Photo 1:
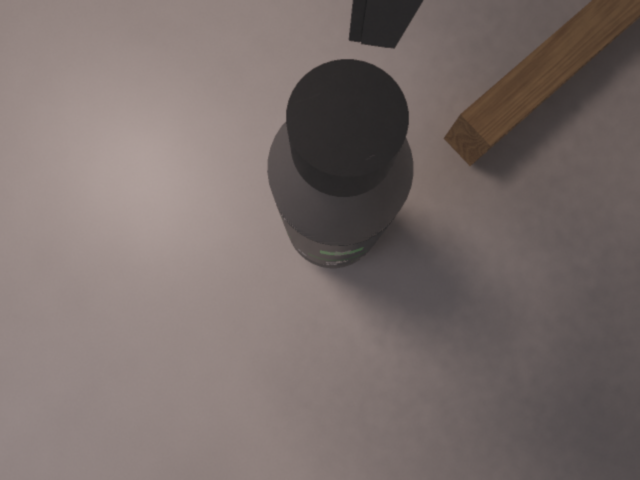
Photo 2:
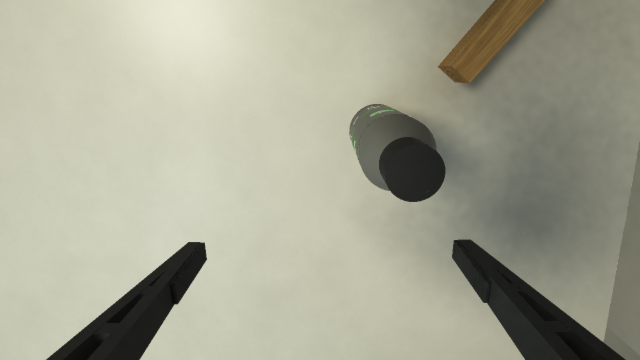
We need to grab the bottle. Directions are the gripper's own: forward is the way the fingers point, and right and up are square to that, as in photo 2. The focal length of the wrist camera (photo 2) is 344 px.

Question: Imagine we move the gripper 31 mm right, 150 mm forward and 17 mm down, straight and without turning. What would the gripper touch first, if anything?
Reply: Nothing
